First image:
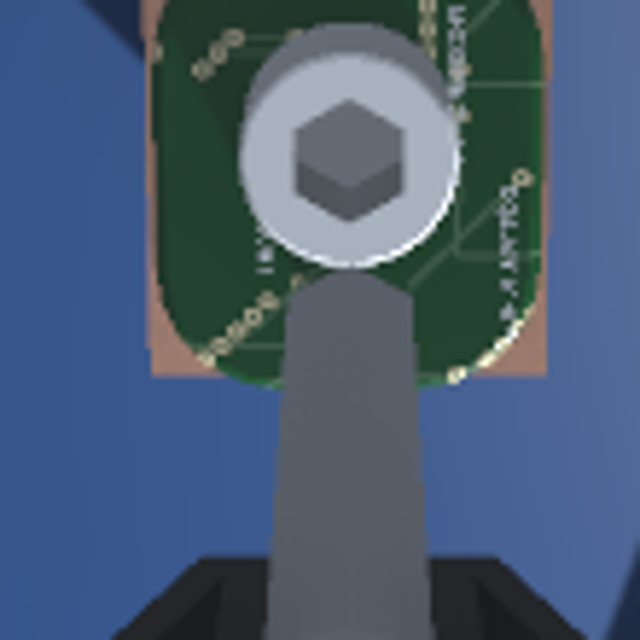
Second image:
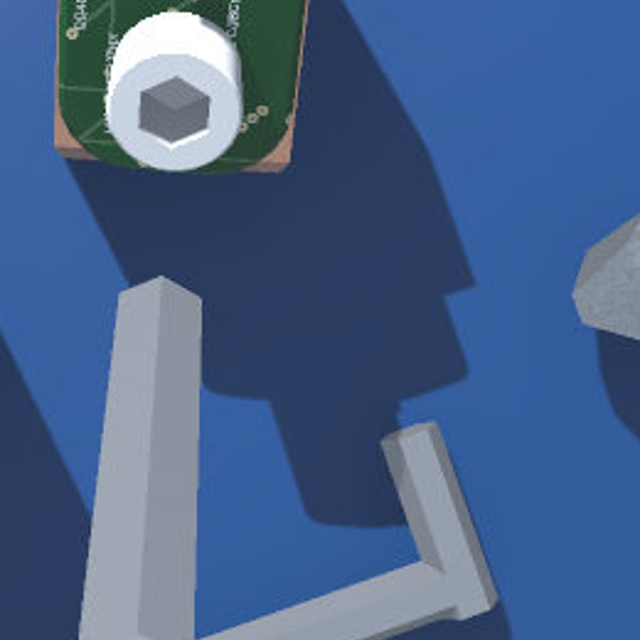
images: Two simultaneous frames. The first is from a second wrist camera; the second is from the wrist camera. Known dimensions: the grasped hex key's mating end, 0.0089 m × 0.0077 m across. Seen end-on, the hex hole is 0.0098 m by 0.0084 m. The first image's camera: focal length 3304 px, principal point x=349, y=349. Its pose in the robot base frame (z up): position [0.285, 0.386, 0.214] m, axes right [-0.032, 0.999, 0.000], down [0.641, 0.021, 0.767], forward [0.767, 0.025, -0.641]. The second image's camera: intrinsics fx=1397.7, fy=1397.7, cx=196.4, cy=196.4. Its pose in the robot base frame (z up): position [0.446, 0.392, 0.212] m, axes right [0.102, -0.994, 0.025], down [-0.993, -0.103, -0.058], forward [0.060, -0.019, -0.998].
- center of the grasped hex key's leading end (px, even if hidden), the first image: x=349, y=328
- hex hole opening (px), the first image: x=349, y=161
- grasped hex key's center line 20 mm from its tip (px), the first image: x=349, y=430
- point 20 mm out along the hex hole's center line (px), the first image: x=349, y=231
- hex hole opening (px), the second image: x=174, y=112
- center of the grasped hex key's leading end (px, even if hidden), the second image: x=159, y=312
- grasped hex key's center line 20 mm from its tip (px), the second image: x=149, y=450
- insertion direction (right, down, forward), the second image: [0.02, -0.49, 0.87]
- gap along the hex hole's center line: 0.0430 m
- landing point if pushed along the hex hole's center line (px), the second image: x=173, y=112
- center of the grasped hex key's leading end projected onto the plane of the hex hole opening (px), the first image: x=349, y=162
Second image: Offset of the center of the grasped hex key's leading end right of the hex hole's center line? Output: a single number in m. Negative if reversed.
0.0000
